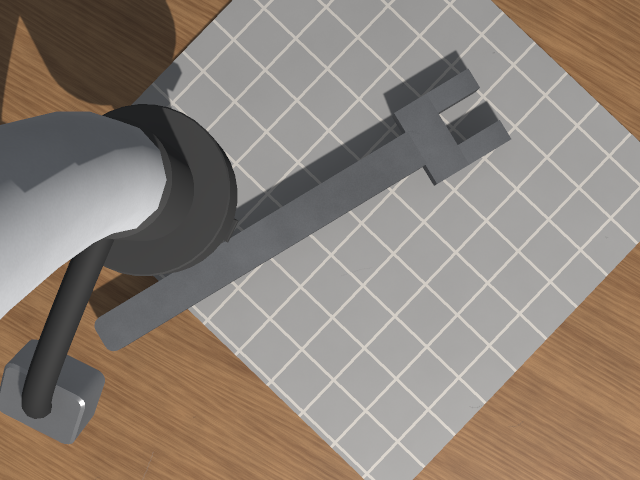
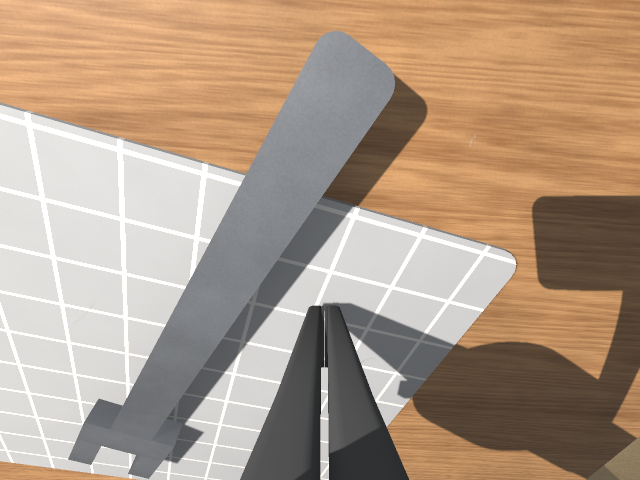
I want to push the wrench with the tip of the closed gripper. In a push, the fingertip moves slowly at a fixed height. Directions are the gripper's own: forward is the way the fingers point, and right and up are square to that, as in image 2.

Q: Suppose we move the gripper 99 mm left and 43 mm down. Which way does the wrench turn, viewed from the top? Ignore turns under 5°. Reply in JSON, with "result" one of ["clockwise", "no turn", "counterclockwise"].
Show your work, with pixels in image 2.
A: The push goes from (324, 308) to (138, 367).
In image 2, it goes mostly left.
The center of mass is at (176, 357).
The push's line passes through the center of mass.
Pushing left, through the center of mass, slides it with almost no turn.
Answer: {"result": "no turn"}

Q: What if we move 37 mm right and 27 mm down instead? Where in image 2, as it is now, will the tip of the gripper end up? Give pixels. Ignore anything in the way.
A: (399, 347)
